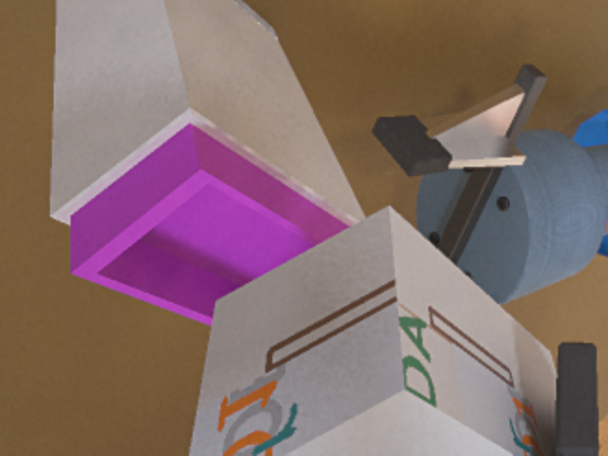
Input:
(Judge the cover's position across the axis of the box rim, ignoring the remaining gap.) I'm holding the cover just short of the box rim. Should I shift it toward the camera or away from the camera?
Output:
I should shift it away from the camera.

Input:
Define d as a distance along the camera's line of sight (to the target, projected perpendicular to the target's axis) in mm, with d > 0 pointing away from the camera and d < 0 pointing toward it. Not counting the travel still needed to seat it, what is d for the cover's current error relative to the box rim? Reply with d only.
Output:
-4.6

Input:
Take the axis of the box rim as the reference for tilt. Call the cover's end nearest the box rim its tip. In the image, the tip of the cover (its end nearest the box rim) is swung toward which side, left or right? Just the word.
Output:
right

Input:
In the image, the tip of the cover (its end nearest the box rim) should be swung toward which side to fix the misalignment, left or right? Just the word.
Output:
left

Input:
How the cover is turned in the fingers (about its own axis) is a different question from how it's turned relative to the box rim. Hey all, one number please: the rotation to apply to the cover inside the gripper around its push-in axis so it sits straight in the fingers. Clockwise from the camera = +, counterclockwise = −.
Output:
26°

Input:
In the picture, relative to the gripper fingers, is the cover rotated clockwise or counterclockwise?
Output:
It's rotated counterclockwise.

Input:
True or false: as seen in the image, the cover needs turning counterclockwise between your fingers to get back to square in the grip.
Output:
False

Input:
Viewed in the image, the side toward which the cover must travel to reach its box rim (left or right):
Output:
Left

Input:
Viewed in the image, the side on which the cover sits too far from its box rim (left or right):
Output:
Right

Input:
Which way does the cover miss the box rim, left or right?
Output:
right
